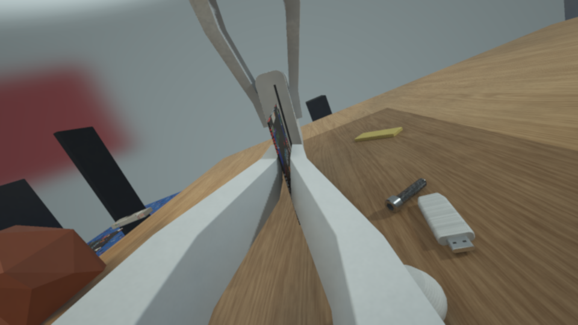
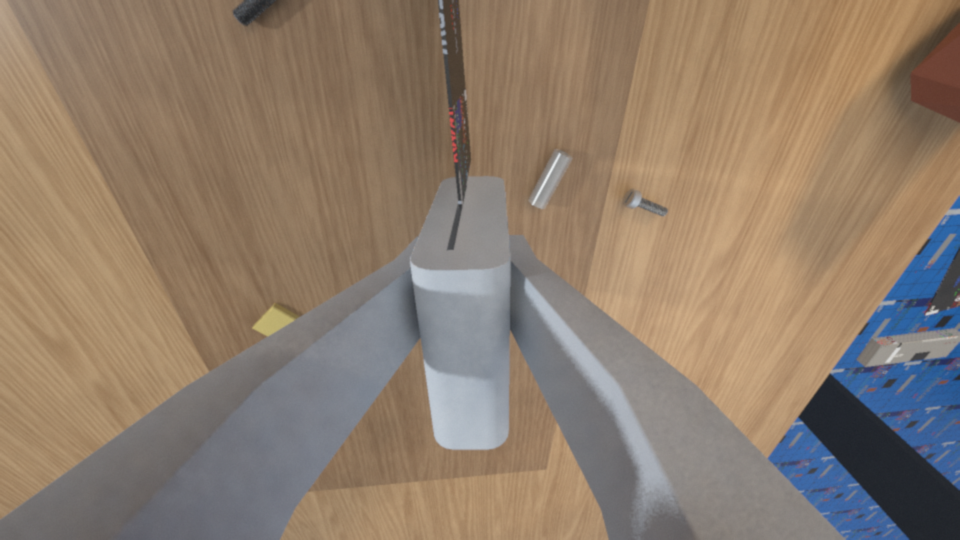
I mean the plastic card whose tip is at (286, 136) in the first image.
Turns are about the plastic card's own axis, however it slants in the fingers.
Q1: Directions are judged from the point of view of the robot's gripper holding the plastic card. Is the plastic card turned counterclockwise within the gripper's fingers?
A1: yes
